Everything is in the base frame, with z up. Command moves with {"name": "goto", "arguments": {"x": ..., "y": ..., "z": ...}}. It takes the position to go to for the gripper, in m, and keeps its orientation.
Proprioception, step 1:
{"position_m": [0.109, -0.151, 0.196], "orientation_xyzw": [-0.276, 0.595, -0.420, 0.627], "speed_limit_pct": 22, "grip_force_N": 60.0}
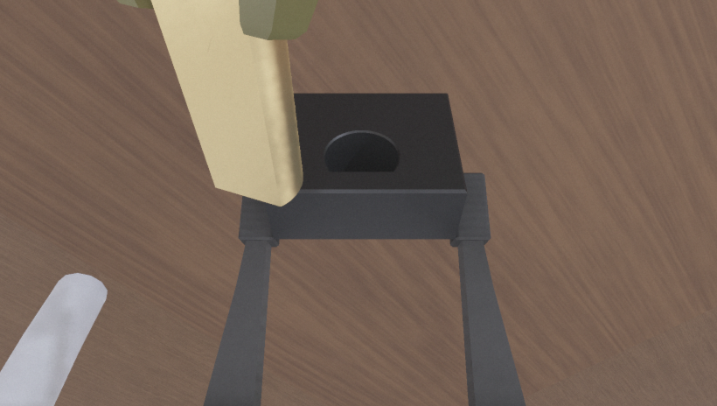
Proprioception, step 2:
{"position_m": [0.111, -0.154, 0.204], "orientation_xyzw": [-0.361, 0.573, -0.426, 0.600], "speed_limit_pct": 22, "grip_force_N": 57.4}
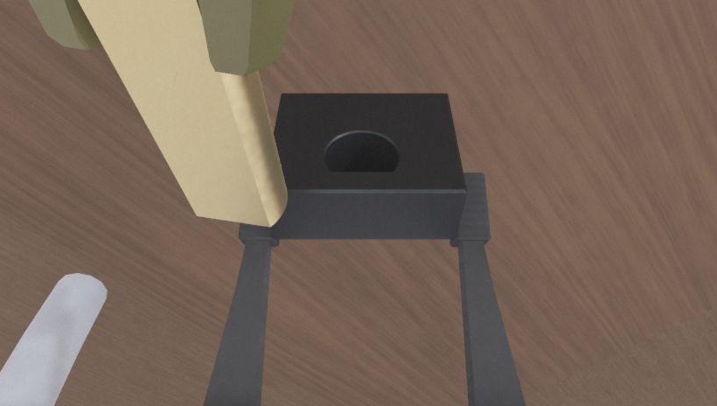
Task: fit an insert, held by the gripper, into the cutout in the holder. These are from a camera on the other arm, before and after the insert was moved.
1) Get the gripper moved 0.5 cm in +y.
{"name": "goto", "arguments": {"x": 0.111, "y": -0.149, "z": 0.204}}
